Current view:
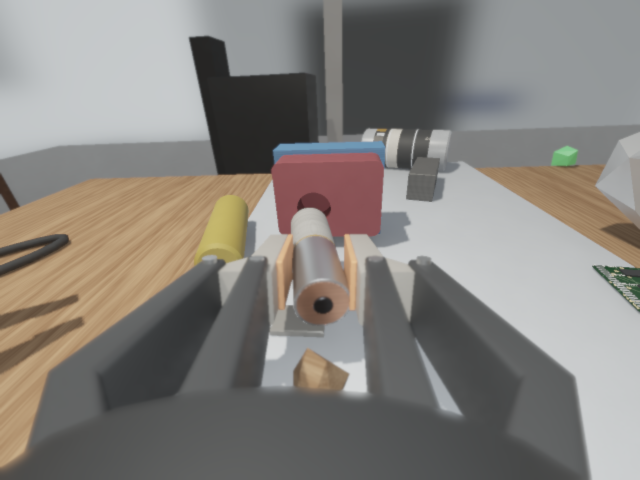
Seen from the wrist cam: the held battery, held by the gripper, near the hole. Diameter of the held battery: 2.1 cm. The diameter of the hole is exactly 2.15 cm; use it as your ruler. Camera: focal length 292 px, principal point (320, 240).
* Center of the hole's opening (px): (313, 208)
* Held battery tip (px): (309, 225)
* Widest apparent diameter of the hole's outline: 34 px
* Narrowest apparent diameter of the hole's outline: 31 px
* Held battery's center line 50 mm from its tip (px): (317, 273)
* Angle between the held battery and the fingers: 12°
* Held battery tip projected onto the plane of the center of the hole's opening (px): (313, 209)
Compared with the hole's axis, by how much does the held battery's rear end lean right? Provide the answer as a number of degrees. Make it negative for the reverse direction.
9
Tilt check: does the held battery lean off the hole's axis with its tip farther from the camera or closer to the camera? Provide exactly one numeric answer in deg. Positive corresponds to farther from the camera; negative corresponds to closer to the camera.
4
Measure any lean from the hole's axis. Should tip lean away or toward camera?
toward
